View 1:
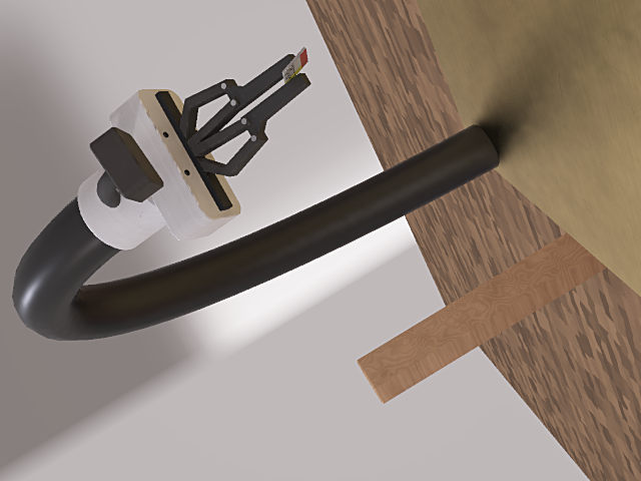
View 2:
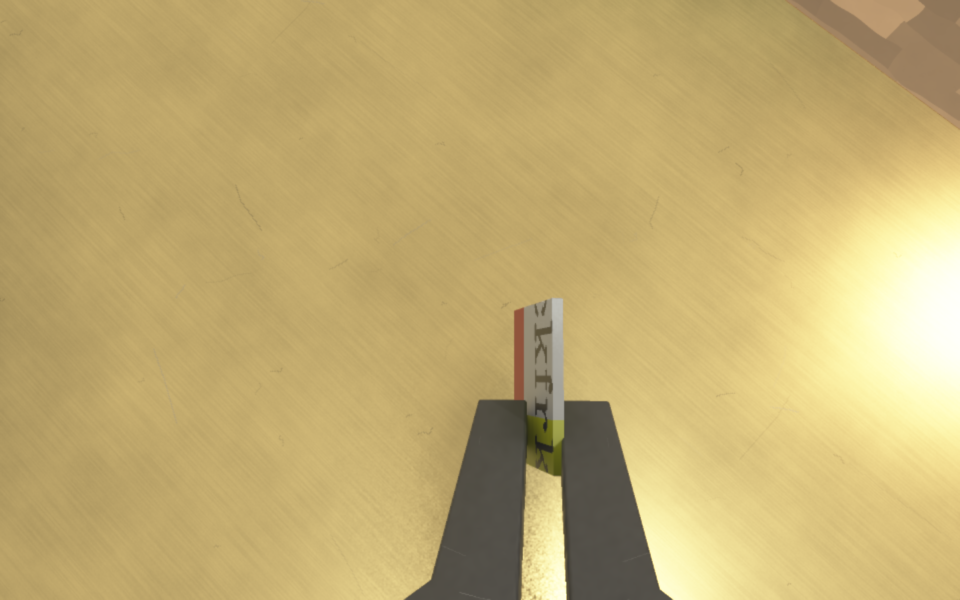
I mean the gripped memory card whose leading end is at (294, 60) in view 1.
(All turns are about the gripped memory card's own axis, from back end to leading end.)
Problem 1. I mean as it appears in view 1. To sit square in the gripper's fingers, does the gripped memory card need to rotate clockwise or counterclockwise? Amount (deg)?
20° clockwise
